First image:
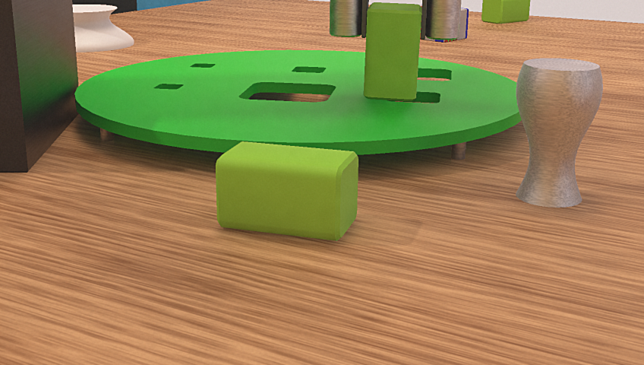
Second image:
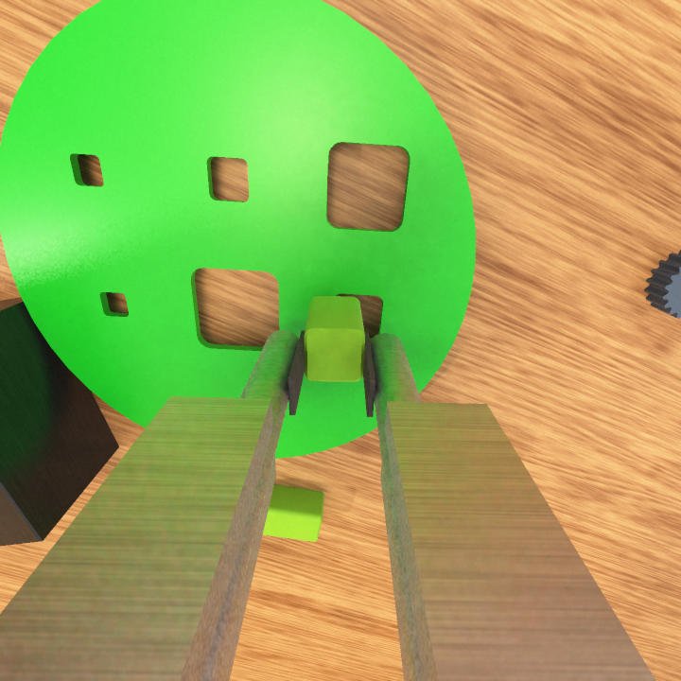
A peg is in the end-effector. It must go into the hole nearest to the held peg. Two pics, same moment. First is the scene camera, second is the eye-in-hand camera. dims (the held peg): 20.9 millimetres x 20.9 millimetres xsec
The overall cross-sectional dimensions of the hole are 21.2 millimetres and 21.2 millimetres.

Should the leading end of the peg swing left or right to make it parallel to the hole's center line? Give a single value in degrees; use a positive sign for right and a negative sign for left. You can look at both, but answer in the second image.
1

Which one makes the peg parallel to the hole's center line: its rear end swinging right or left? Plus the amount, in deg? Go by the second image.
1° left

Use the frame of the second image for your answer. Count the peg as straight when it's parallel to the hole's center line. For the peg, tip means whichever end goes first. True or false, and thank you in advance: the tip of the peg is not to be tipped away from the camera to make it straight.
False

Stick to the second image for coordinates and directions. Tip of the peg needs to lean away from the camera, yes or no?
Yes
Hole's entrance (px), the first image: (413, 96)
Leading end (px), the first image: (390, 94)
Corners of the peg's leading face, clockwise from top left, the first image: (368, 87), (413, 90), (413, 101), (365, 98)
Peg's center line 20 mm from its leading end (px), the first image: (393, 45)
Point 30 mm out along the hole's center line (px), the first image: (417, 21)
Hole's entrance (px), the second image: (356, 318)
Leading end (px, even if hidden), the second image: (334, 318)
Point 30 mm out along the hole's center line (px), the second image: (359, 347)
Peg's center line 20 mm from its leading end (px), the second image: (334, 338)
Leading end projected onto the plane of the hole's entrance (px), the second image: (334, 318)
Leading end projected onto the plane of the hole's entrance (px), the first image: (390, 96)
